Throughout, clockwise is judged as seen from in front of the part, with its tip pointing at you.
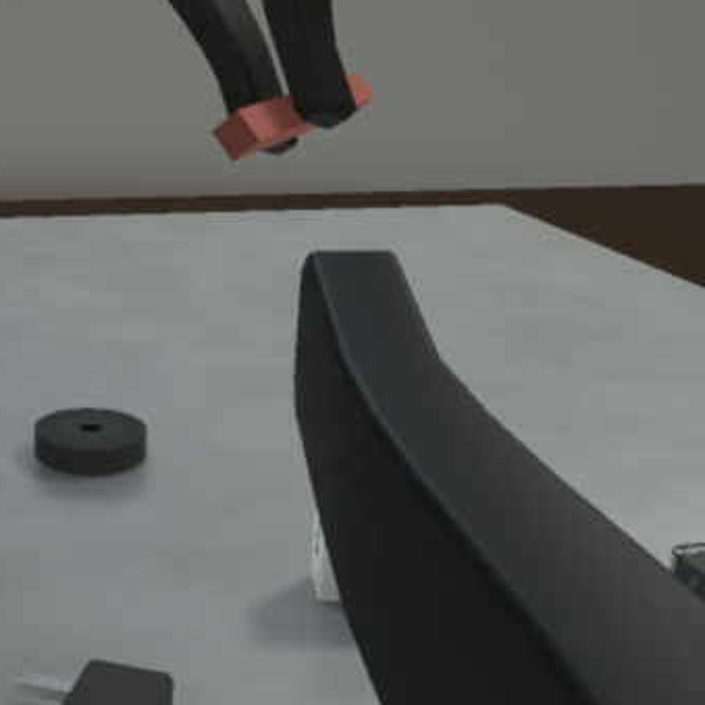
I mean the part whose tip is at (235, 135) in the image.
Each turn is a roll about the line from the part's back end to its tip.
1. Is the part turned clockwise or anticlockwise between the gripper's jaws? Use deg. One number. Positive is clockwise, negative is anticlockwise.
-10
